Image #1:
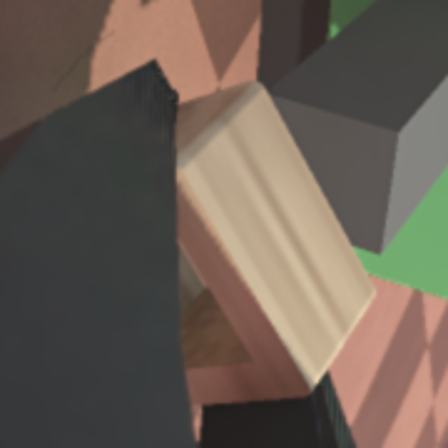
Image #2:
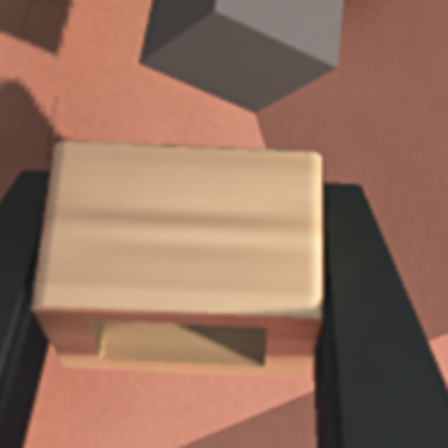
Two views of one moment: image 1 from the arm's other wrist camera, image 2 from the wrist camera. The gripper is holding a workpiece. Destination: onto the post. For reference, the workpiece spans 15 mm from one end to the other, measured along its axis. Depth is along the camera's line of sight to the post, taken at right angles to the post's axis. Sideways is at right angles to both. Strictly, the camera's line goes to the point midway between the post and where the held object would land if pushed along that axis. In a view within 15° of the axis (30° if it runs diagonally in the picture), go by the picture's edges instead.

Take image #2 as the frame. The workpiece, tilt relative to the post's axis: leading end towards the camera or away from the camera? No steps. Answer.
Towards

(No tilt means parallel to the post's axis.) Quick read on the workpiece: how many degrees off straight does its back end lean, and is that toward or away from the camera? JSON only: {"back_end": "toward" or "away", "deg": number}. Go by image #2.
{"back_end": "away", "deg": 3}

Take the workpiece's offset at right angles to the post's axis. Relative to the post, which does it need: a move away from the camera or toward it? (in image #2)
toward

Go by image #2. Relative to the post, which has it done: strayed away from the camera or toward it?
away

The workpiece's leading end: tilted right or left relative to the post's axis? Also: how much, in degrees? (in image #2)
Left, 5 degrees

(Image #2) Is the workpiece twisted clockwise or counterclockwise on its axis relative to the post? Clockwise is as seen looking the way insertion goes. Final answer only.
Counterclockwise
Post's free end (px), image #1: (323, 175)
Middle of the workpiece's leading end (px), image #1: (224, 213)
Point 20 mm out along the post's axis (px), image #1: (234, 268)
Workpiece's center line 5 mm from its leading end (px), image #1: (199, 241)
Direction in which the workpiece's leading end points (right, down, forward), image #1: [0.48, -0.40, 0.78]
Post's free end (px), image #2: (235, 65)
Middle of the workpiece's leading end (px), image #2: (191, 190)
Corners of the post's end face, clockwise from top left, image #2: (138, 63), (214, 10), (337, 67), (254, 113)
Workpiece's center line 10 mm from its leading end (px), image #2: (184, 292)
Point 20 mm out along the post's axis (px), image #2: (208, 254)
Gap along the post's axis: 12.3 mm
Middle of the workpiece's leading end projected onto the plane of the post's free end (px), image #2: (208, 82)
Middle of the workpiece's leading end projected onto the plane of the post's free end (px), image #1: (279, 161)
